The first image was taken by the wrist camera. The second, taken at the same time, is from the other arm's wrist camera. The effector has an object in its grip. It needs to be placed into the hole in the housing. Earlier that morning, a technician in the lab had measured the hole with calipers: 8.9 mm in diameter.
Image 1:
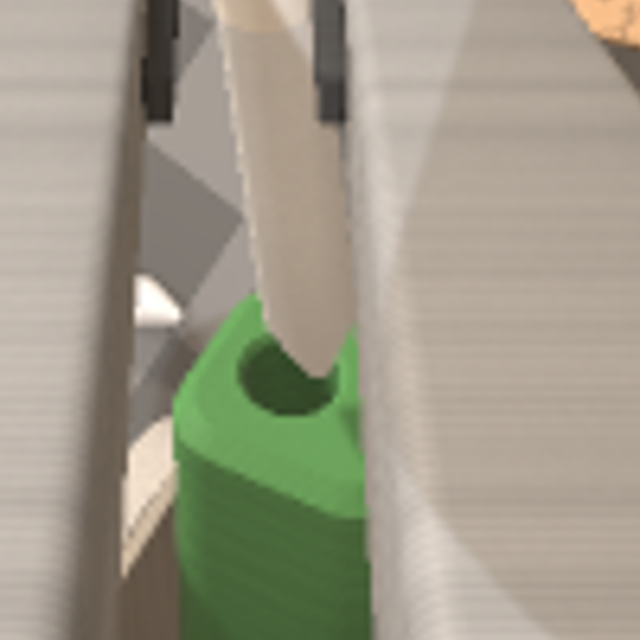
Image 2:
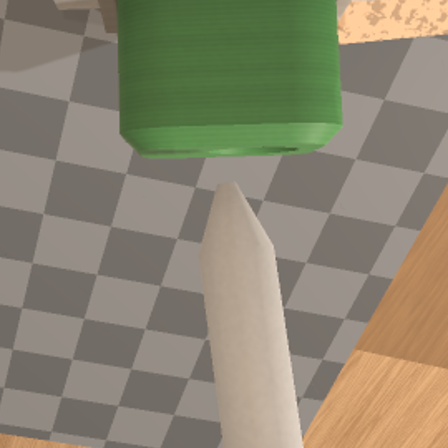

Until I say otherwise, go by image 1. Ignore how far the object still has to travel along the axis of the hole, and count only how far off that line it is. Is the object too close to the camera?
Yes.
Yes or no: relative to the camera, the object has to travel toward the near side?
No
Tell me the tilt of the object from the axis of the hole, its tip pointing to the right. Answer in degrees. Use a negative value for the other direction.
6
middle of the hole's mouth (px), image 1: (292, 372)
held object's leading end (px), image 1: (318, 369)
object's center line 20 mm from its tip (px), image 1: (296, 205)
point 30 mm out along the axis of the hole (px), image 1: (296, 123)
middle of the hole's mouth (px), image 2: (253, 150)
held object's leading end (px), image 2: (226, 183)
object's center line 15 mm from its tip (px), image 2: (245, 321)
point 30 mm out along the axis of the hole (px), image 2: (264, 426)
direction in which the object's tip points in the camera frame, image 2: [-0.12, -0.98, 0.17]
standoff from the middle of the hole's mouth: 3.6 mm
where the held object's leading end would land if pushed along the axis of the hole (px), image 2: (225, 150)
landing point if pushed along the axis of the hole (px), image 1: (317, 397)
